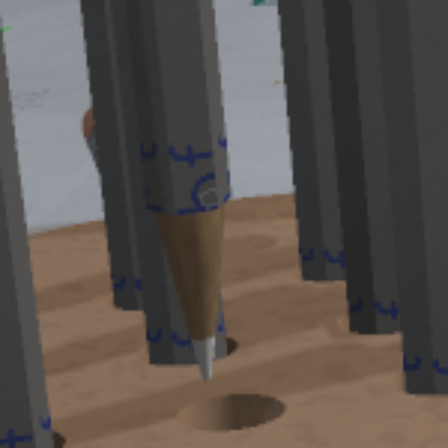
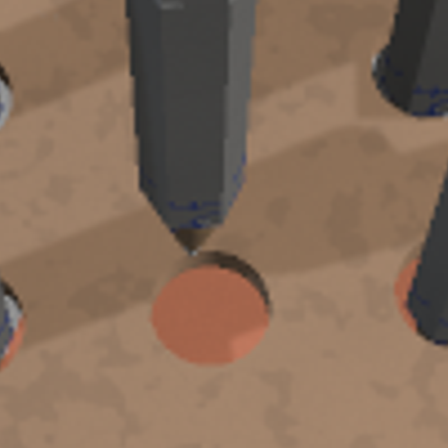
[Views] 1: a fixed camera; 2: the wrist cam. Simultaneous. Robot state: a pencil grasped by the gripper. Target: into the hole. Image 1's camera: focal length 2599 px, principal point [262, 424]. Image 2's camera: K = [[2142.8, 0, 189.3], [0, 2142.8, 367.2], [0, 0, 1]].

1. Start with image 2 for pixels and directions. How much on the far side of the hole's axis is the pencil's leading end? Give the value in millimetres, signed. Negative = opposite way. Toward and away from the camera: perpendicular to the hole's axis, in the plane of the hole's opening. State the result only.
5

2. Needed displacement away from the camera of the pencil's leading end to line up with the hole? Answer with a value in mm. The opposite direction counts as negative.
-5

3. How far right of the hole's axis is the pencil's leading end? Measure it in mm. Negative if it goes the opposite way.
-2

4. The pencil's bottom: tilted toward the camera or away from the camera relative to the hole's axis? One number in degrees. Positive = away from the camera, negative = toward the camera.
2

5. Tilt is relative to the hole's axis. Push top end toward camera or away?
away
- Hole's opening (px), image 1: [231, 412]
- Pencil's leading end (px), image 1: [206, 378]
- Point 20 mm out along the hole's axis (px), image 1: [214, 246]
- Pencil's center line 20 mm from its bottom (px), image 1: [190, 216]
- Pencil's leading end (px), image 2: [191, 252]
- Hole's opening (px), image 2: [210, 307]
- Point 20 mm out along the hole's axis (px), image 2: [211, 244]
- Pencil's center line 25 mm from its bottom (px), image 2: [191, 173]
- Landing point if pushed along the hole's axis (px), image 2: [191, 260]
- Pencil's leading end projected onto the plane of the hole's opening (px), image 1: [209, 400]

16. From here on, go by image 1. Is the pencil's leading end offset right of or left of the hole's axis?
Left

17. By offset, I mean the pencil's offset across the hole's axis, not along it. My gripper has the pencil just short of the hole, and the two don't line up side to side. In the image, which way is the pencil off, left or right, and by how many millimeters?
Left, 2 mm
